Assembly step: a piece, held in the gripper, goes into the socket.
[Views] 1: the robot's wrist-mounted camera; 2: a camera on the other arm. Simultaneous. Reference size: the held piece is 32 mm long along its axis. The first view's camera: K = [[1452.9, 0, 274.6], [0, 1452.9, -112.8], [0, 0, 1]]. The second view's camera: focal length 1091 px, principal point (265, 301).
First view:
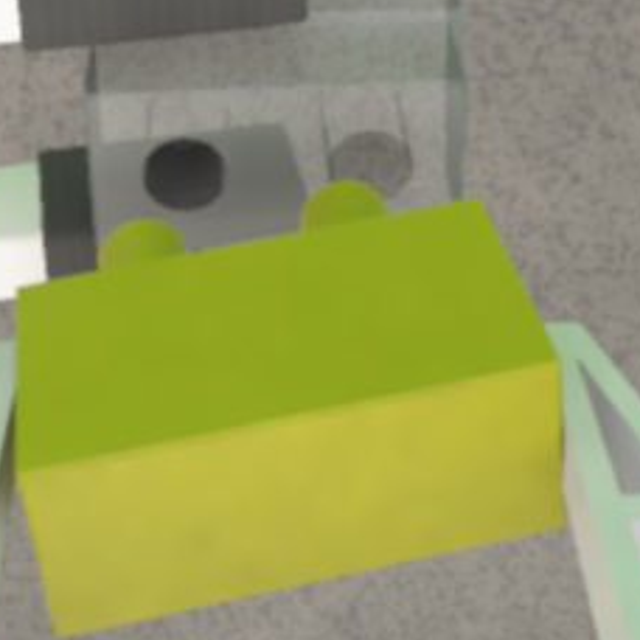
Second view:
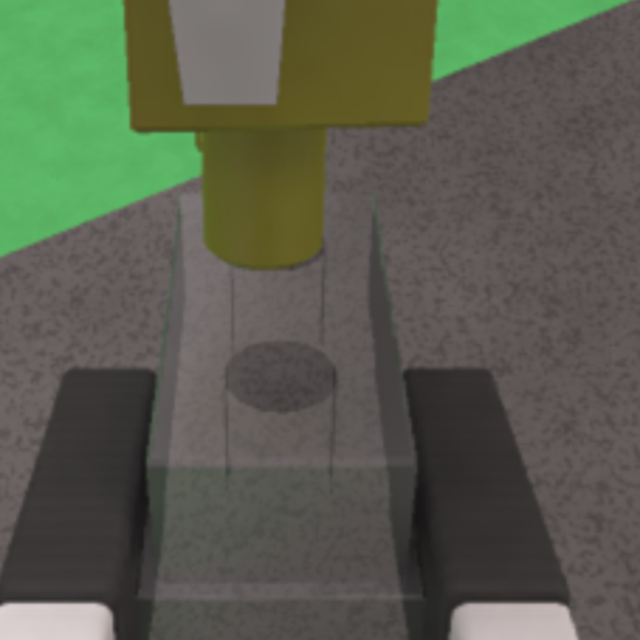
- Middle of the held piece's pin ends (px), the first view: (242, 232)
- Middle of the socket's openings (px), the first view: (277, 171)
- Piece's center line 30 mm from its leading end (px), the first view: (300, 480)
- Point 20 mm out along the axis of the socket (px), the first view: (285, 301)
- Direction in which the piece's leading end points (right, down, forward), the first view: [-0.16, -0.39, 0.91]
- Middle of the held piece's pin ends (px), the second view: (252, 194)
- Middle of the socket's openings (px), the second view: (279, 304)
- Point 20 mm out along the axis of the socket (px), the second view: (281, 81)
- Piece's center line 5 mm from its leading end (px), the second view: (252, 129)
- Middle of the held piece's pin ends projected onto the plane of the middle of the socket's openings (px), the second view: (253, 329)
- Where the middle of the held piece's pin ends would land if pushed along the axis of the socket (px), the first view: (241, 154)

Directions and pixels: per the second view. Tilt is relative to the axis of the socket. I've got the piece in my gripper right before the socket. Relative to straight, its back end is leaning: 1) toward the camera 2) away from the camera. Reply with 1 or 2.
2

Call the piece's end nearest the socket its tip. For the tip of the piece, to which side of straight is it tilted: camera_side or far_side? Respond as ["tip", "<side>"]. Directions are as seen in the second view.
["tip", "camera_side"]

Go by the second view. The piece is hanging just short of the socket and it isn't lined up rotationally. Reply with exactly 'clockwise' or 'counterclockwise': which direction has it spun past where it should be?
counterclockwise

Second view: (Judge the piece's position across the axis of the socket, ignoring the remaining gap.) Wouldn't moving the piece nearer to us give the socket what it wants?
No

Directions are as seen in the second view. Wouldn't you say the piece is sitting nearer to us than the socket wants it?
Yes

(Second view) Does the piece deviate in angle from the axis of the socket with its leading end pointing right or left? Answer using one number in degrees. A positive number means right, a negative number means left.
0

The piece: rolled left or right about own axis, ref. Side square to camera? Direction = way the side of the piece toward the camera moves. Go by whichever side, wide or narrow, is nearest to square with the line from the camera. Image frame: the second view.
Right

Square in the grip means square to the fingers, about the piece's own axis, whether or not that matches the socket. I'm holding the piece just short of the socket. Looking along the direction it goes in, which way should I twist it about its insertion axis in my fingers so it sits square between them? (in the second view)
Clockwise

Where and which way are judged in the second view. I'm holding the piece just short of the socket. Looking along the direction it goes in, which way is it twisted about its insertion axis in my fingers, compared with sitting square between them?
Counterclockwise

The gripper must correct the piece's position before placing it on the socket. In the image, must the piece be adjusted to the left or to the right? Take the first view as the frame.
To the right

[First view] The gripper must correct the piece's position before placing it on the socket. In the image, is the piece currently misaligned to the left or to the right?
To the left
